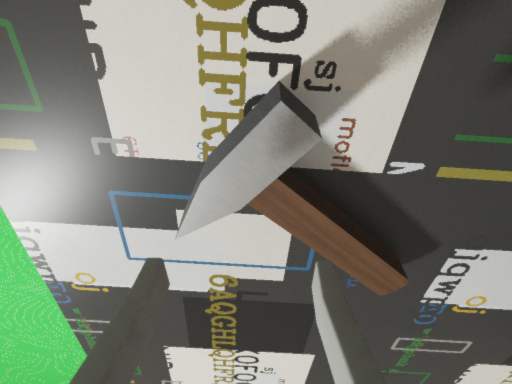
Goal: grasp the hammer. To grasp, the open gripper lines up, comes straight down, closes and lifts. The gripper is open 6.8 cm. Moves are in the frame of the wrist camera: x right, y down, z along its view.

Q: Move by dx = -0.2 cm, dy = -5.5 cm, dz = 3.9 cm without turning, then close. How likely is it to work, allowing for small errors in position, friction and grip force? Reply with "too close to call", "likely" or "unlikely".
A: too close to call

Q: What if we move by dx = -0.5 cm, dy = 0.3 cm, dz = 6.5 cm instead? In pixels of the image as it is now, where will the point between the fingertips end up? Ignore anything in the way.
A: (237, 252)

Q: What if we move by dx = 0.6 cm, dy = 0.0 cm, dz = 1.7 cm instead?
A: (252, 265)

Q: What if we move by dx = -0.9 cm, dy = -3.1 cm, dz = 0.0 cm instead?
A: (219, 207)

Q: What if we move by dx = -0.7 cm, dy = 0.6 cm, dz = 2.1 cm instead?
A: (229, 274)

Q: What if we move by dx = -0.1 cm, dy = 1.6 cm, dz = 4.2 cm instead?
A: (241, 281)

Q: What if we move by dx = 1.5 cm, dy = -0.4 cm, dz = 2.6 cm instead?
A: (269, 254)

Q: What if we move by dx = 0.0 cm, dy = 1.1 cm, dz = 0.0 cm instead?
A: (239, 298)
